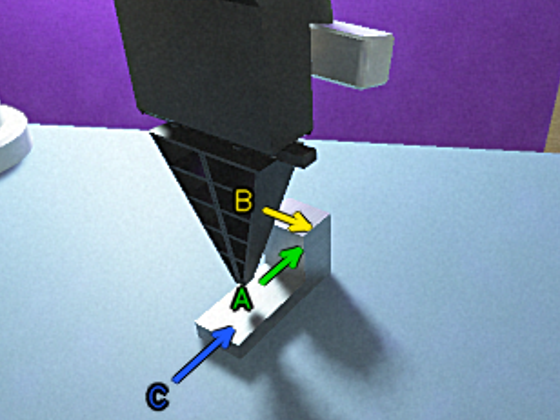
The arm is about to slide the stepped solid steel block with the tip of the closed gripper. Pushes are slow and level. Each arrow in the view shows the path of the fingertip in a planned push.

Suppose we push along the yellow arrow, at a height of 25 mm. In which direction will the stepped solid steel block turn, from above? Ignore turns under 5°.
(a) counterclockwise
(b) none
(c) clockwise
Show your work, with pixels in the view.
The push goes from (265, 210) to (307, 227).
In the view, it goes mostly right.
The center of mass is at (282, 267). Projected to the push's height, it's at (281, 252).
The push's line passes above the center of mass.
Pushing right, above the center of mass, turns it clockwise.
Answer: c
